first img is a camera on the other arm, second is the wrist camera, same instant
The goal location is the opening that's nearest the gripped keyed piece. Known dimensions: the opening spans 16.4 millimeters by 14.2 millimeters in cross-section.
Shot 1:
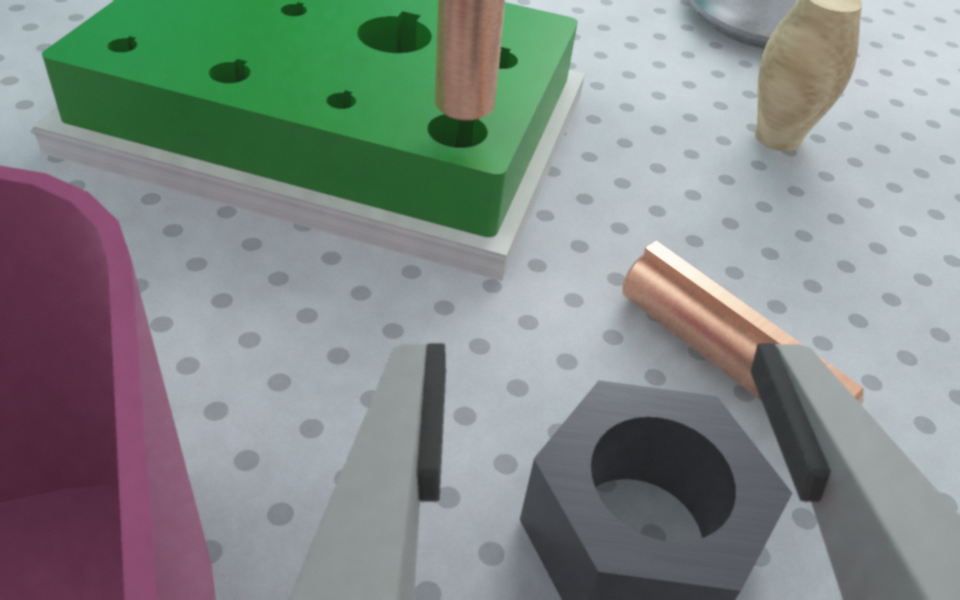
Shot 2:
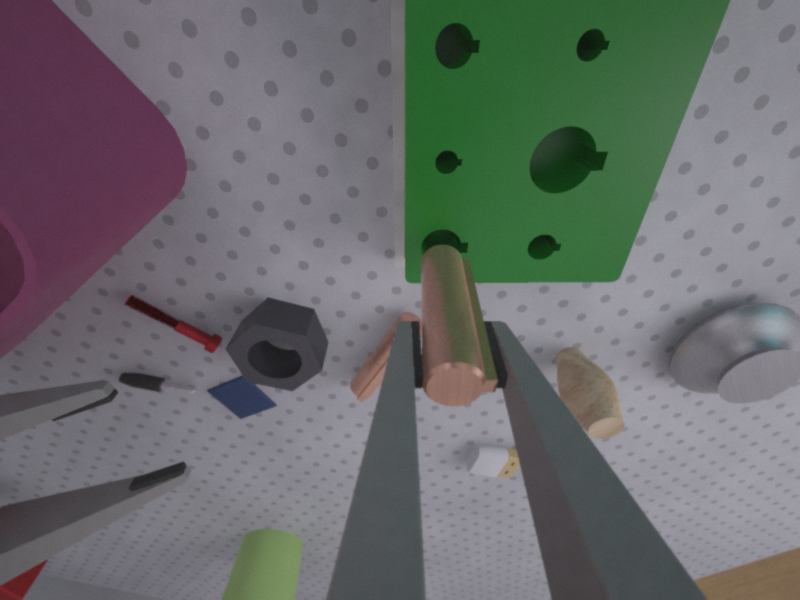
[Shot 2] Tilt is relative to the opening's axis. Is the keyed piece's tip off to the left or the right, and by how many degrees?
The right, 2°

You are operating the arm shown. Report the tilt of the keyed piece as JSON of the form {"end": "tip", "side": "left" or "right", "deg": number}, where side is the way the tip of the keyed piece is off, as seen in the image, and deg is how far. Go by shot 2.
{"end": "tip", "side": "right", "deg": 2}

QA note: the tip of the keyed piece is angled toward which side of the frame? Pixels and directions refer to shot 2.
Right

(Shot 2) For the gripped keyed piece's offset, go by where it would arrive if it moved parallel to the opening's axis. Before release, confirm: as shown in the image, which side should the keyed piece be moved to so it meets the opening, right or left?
Right

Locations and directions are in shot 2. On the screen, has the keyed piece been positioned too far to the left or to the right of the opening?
It has been positioned too far to the left.

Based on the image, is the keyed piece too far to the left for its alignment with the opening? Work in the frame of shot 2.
Yes

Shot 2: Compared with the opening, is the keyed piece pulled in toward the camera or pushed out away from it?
Pushed out

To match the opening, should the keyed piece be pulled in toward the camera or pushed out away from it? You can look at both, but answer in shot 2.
Pulled in
